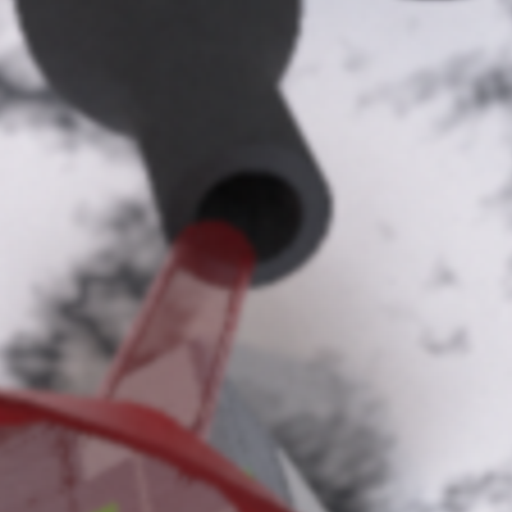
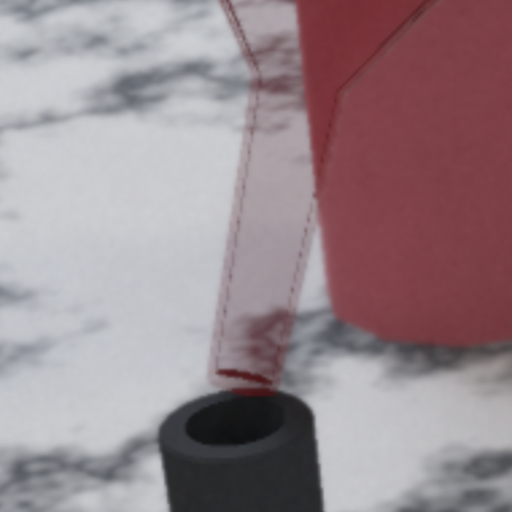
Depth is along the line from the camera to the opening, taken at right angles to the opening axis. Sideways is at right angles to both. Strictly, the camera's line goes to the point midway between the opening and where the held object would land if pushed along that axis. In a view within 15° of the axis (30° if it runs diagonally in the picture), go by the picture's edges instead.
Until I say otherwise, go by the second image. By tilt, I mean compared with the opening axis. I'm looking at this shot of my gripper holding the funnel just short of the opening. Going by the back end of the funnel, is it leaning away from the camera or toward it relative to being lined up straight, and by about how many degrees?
Away from the camera, 10°
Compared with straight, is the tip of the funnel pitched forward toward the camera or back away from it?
The tip is pitched forward toward the camera.
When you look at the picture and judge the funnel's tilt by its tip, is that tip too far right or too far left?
The tip is too far left.
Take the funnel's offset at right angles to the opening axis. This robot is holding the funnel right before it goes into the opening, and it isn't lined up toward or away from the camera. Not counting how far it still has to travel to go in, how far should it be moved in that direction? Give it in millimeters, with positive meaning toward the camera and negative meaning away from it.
+4 mm
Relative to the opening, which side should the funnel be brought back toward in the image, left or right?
Left
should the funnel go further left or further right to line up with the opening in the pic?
further left
